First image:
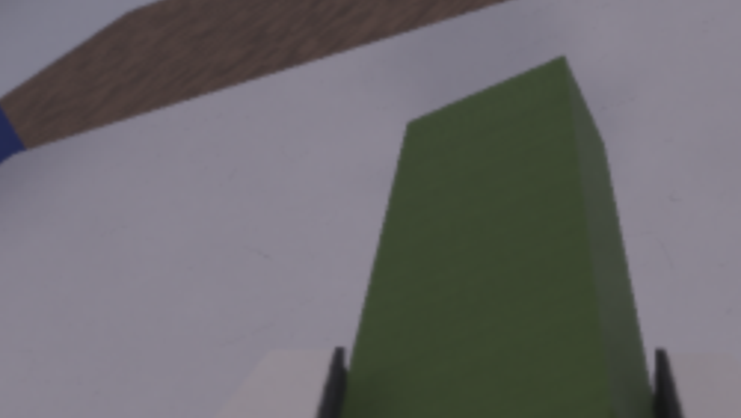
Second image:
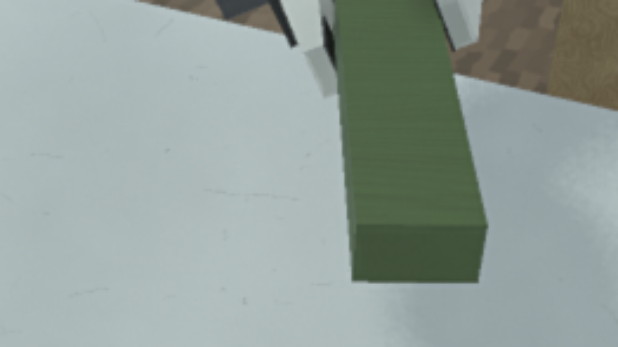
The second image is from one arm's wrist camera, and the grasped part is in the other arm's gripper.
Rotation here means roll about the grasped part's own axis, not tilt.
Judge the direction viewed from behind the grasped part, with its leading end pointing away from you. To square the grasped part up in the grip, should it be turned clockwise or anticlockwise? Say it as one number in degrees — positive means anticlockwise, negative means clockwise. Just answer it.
-24
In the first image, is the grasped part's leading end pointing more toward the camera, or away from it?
Away
